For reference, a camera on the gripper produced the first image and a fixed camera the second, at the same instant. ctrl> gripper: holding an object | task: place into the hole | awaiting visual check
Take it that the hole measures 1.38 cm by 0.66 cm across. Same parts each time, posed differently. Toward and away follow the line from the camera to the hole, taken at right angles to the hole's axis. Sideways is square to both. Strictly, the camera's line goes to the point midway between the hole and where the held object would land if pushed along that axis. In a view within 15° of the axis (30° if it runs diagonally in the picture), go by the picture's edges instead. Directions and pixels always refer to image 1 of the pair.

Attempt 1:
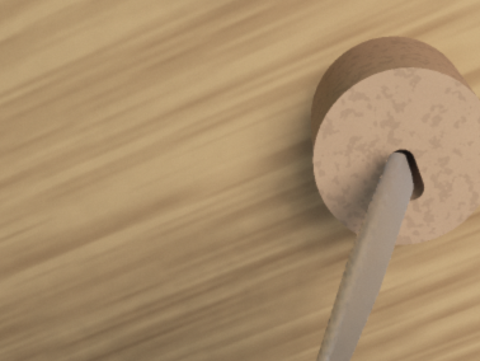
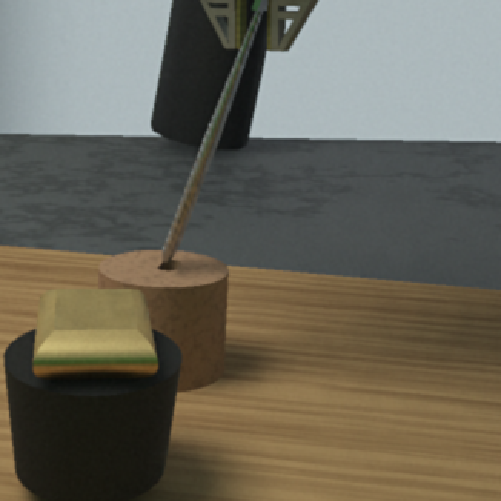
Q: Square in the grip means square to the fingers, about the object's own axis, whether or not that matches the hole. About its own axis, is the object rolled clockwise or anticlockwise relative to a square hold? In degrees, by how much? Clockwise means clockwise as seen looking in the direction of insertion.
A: anticlockwise, 20.6°

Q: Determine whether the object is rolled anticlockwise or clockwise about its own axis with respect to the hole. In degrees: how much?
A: clockwise, 1.6°
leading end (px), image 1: [403, 165]

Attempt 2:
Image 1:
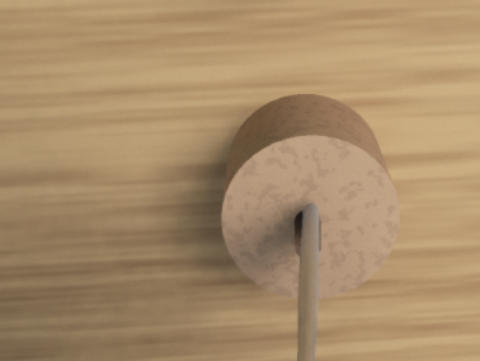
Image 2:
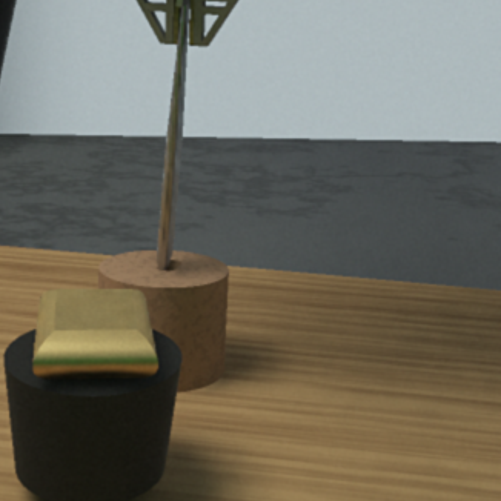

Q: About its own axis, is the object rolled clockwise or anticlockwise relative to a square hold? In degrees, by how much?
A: clockwise, 0.1°

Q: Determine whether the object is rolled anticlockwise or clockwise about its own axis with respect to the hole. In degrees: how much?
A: 0.0°
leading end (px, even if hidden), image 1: [311, 219]

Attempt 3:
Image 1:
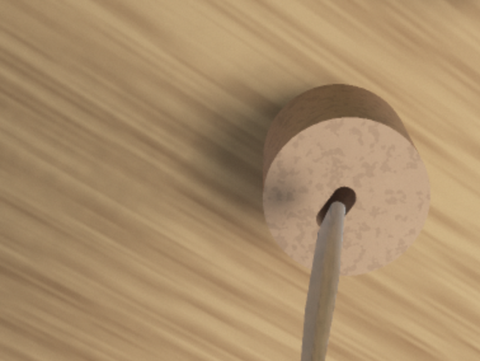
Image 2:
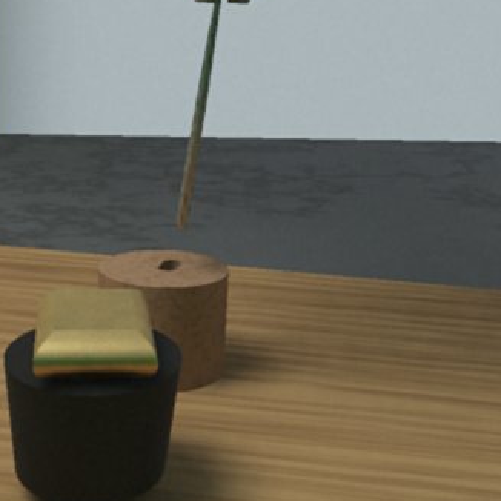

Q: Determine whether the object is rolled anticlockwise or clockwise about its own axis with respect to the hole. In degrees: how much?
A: anticlockwise, 11.3°
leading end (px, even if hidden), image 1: [332, 216]

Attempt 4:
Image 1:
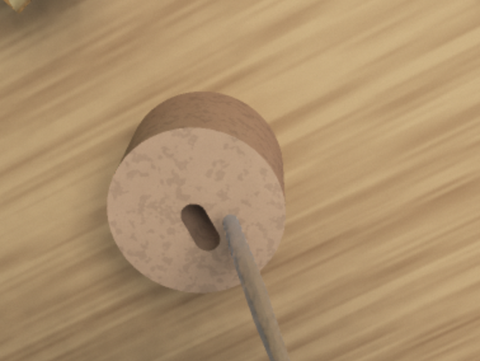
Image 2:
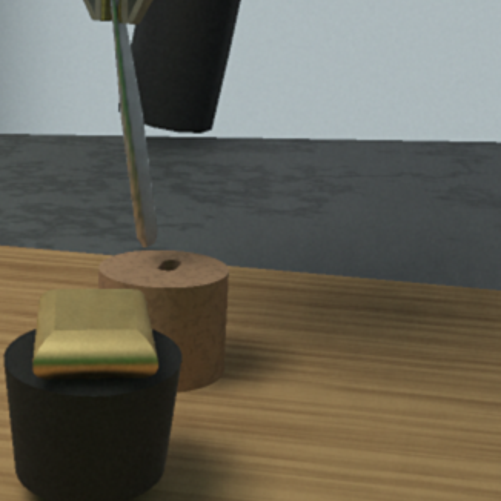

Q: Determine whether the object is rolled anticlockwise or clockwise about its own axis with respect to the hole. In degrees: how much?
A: clockwise, 14.7°
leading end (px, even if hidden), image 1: [232, 230]

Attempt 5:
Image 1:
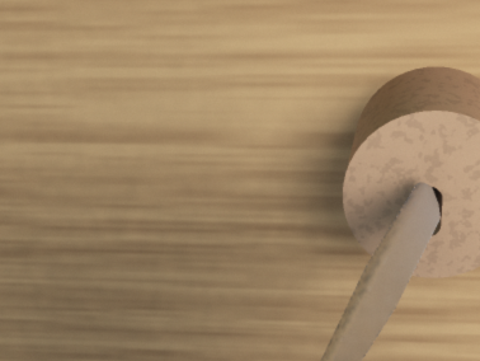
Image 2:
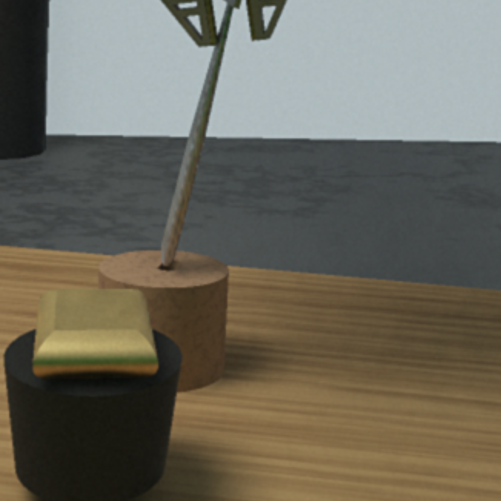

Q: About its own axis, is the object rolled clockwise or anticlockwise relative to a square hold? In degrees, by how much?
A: anticlockwise, 23.8°

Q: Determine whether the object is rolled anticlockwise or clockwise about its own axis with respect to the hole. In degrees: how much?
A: anticlockwise, 23.6°
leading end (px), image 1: [430, 196]

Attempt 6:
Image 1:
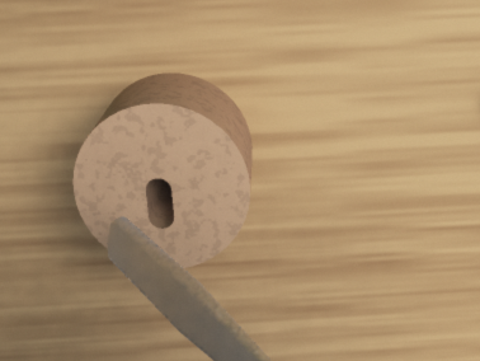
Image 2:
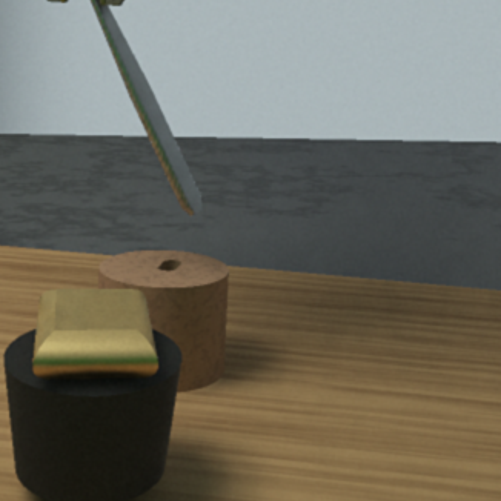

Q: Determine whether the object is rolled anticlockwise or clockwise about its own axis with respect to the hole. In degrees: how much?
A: clockwise, 17.6°
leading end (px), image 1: [113, 233]
